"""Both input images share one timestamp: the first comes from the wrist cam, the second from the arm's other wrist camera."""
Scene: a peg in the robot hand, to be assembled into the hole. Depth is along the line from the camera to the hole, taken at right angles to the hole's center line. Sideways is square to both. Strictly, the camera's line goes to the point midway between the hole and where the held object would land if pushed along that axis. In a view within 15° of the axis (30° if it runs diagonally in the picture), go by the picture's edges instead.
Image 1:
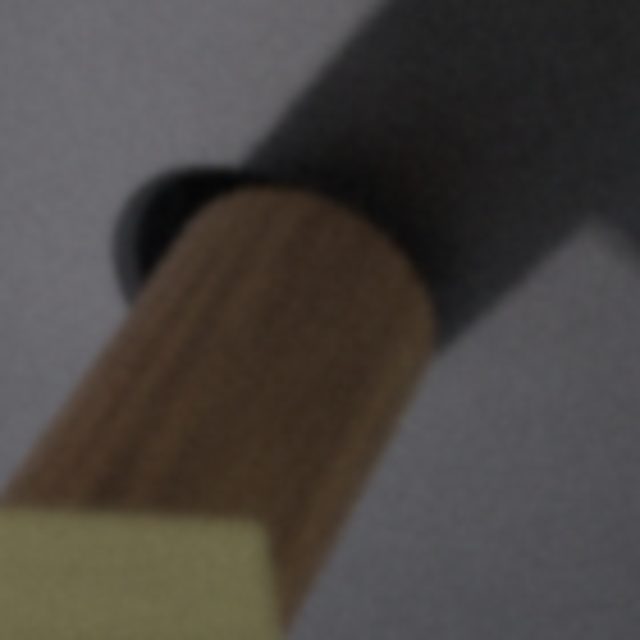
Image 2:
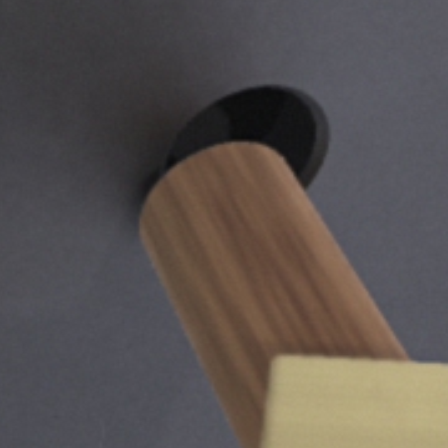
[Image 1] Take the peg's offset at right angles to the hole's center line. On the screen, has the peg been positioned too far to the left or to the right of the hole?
It has been positioned too far to the right.

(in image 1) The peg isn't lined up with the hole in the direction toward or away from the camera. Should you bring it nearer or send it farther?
Farther
